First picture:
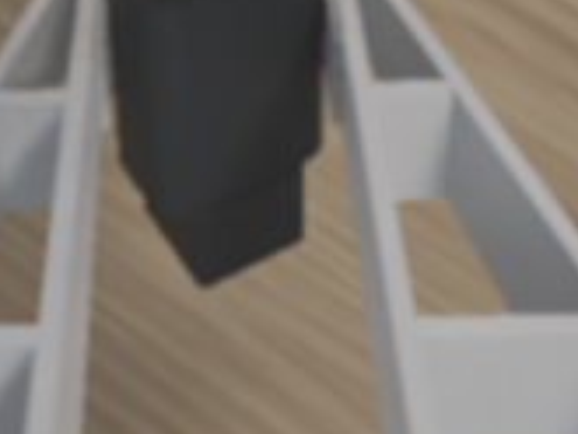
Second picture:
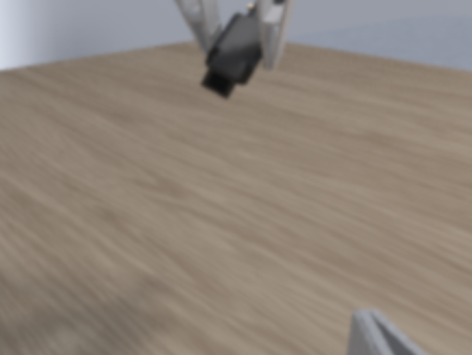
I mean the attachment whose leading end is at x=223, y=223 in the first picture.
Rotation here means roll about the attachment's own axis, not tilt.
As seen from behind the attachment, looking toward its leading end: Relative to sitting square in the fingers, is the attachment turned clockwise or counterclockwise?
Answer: counterclockwise

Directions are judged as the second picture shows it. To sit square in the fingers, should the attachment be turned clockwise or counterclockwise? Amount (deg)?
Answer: counterclockwise, 29 degrees

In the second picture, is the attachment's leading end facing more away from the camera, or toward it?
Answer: toward

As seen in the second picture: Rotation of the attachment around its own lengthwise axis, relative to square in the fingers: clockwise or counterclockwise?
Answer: clockwise

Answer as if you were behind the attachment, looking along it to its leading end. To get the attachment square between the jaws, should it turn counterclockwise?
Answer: no
